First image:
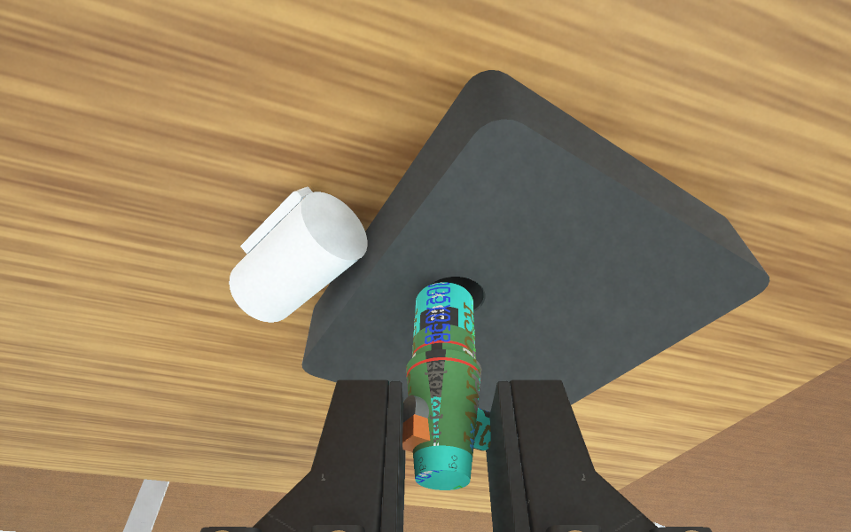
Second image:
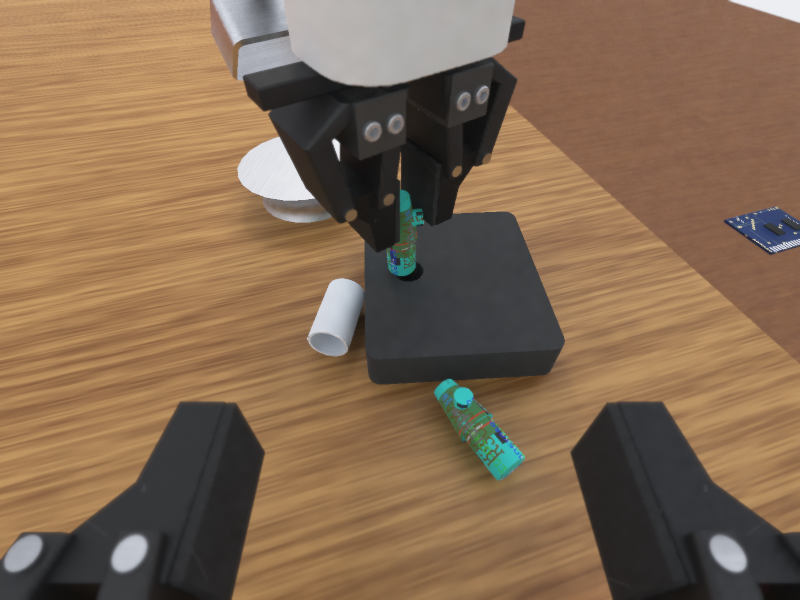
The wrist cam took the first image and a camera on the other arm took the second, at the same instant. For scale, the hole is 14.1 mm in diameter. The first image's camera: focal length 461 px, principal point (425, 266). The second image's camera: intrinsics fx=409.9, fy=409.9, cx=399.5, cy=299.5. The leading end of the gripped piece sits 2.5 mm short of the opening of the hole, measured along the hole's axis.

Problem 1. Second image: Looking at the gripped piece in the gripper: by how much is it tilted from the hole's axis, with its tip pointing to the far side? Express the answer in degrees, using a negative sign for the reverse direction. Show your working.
If it were straight, the gripped piece would be seen about 46° from end-on
It's seen about 45° from end-on
Its rear end leans 46 - 45 = 1° to the near side, so its tip points to the far side
So: 1
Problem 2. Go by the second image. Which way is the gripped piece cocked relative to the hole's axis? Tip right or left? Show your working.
Tip at (401, 266)
20 mm back along its center line: (400, 234)
If it were straight, that would be at (401, 233)
The difference has a component of 1.7 px left
At about 2.29 px/mm, that's 1.7 / 2.29 = 0.7 mm
Its rear end leans asin(0.7 / 20) = 2° that way, so its tip points right
So: Right
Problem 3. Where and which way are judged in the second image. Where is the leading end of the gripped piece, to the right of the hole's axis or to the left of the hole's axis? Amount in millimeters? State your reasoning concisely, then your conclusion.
Tip at (401, 266), hole at (408, 270)
Gap along the axis ≈ 2.5 mm
Pushed straight in, it lands at (401, 270)
Its miss has a component of 6.5 px left
Scale that way ≈ 2.09 px/mm
Offset = 6.5 / 2.09 = 3.1 mm
So: Left, 3.1 mm
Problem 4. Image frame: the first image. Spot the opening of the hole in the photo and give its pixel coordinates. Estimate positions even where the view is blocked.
(453, 298)
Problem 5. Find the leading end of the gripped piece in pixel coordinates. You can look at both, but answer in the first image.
(444, 300)
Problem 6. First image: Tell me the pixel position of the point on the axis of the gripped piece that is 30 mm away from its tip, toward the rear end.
(443, 425)
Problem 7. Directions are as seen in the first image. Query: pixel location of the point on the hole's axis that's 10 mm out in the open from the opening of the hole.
(456, 332)
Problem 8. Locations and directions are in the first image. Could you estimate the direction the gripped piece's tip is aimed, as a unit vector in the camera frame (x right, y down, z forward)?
[0.04, -0.71, 0.70]
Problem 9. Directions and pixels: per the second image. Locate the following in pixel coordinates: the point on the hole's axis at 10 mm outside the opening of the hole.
(408, 255)
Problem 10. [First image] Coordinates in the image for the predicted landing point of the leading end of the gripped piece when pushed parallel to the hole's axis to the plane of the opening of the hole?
(444, 292)
